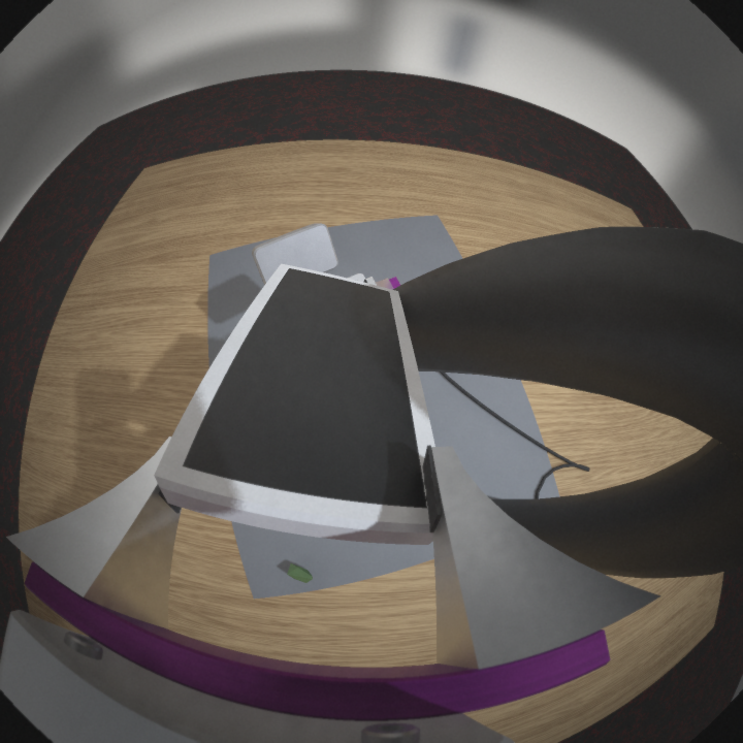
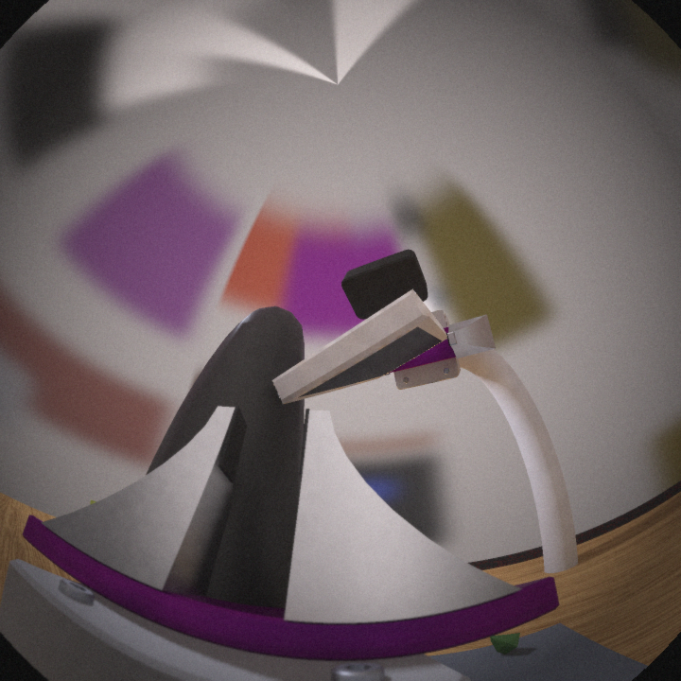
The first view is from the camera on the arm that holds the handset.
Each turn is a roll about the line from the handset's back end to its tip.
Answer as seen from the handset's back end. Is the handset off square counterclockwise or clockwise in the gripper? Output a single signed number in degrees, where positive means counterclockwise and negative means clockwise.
-16
